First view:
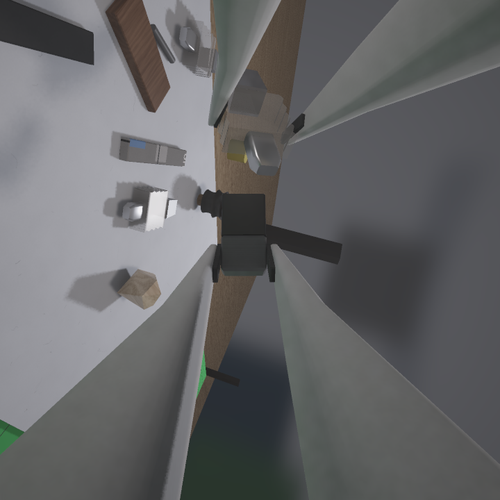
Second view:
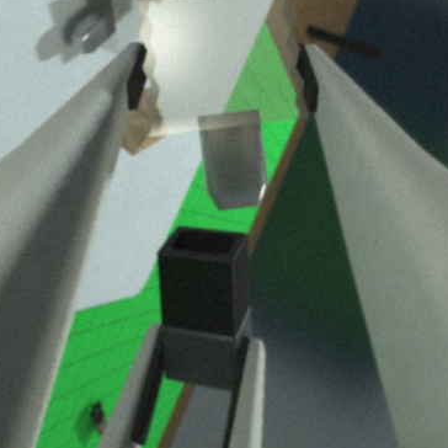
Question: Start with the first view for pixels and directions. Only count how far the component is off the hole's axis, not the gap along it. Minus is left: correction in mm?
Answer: -11 mm

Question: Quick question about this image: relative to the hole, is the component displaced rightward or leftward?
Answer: It's displaced rightward.

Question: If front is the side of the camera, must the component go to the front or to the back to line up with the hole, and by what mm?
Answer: To the back, 4 mm.

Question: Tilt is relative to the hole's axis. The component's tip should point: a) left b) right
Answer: a

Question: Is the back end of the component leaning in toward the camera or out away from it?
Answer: away
